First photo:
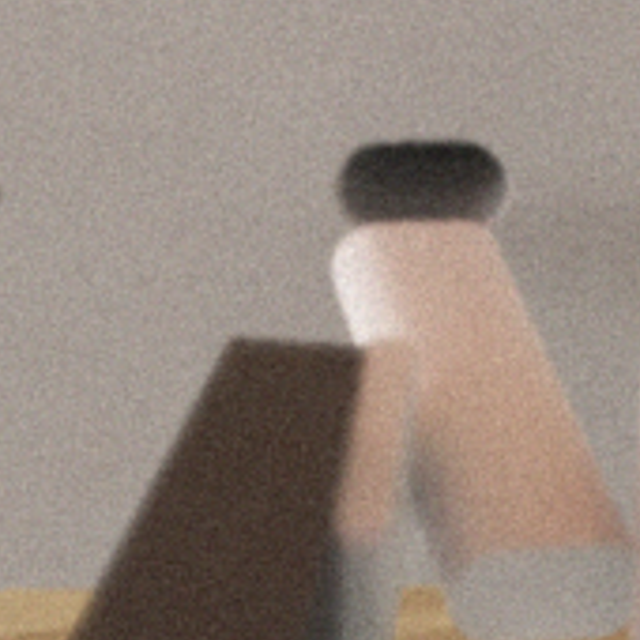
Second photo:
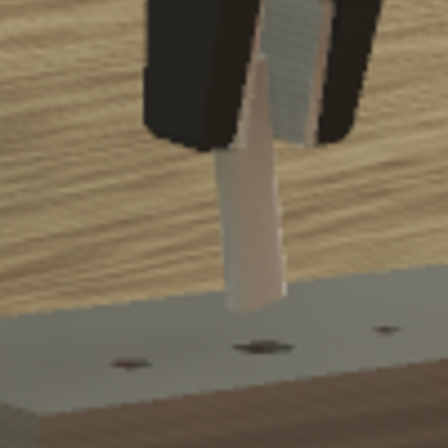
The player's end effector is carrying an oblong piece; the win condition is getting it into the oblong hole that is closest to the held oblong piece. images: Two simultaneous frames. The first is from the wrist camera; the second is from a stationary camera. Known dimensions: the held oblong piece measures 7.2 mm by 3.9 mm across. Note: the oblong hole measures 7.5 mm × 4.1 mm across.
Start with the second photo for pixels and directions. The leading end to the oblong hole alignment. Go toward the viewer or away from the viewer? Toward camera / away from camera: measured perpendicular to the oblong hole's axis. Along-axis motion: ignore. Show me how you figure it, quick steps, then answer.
The second photo: leading end at (256, 300), oblong hole at (262, 346)
The first photo: leading end at (416, 263), oblong hole at (423, 187)
Let g be the gap along the axis, d the offset away from the second photo's camera, and s the offset to the right in the second photo
s ≈ -1.2 mm
In the second photo it looks 4.7 mm out along the axis: 0.98 g + 0.22 d = 4.7
In the first photo it looks 0.2 mm across the axis (right is positive): -0.65 d - 0.76 s = 0.2
Solving: g = 4.6 mm, d = 1.1 mm
Answer: toward
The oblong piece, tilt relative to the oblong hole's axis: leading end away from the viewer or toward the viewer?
away
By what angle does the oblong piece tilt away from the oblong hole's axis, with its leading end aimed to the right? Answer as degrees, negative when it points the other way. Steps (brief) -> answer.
Leading end at (256, 300)
10 mm back along its center line: (248, 209)
If it were straight, that would be at (269, 206)
The difference has a component of 20.4 px to the left
At about 9.63 px/mm, that's 20.4 / 9.63 = 2.1 mm
Its rear end leans asin(2.1 / 10) = 12° that way, so its leading end points to the right
Answer: 12
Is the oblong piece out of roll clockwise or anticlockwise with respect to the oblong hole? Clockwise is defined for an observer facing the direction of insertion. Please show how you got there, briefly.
Across its leading end, its midline runs from (232, 310) to (280, 290)
Matched to the oblong hole, that would run from (234, 311) to (278, 289)
So it's rolled about 5° clockwise
Answer: clockwise
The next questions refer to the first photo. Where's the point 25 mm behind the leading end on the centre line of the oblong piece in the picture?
(542, 578)
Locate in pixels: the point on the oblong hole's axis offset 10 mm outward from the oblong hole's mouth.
(409, 276)
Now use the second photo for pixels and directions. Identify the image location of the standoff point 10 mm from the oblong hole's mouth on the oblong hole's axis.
(275, 253)
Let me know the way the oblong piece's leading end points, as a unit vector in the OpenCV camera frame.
[0.10, 0.91, 0.41]
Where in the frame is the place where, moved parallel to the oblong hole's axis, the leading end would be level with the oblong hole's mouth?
(251, 342)
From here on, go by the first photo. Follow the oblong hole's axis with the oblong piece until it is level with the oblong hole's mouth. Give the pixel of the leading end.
(422, 222)
